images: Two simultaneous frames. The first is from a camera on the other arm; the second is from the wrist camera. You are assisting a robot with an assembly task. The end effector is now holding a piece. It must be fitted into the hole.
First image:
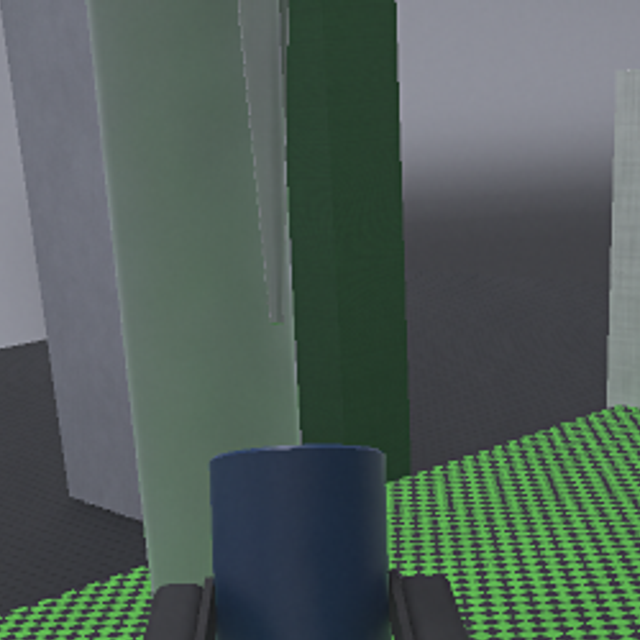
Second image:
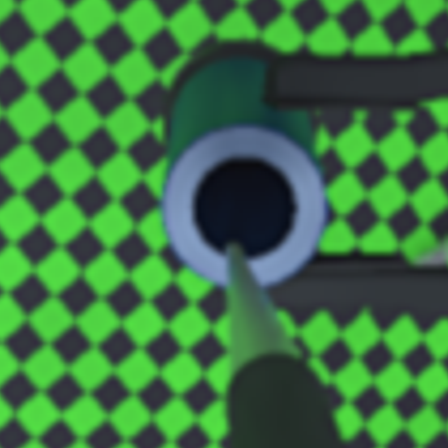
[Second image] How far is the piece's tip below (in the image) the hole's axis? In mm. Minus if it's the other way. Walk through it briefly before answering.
Tip at (233, 250), hole at (244, 208)
Gap along the axis ≈ 15.3 mm
Pushed straight in, it lands at (233, 221)
Its miss has a component of 13.1 px down in the image
Scale that way ≈ 8.37 px/mm
Offset = 13.1 / 8.37 = 1.6 mm
Answer: +1.6
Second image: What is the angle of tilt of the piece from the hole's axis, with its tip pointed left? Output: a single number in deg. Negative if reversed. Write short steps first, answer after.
Tip at (233, 250)
50 mm back along its center line: (269, 382)
If it were straight, that would be at (236, 376)
The difference has a component of 33.2 px right
At about 11.19 px/mm, that's 33.2 / 11.19 = 3.0 mm
Its back end leans asin(3.0 / 50) = 3° that way, so its tip points left
Answer: +3
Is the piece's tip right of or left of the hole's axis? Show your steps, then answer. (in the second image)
Tip at (233, 250), hole at (244, 208)
Gap along the axis ≈ 15.3 mm
Pushed straight in, it lands at (233, 221)
Its miss has a component of 11.4 px left
Scale that way ≈ 8.45 px/mm
Offset = 11.4 / 8.45 = 1.3 mm
Answer: Left
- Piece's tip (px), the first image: (276, 323)
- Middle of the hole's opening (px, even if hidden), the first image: (296, 456)
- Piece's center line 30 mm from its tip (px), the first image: (265, 53)
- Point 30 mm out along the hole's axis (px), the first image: (286, 190)
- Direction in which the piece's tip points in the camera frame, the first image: [0.05, 1.00, 0.06]
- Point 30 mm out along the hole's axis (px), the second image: (247, 267)
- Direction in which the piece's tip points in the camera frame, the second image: [-0.07, -0.37, 0.93]
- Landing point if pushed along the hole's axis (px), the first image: (281, 458)
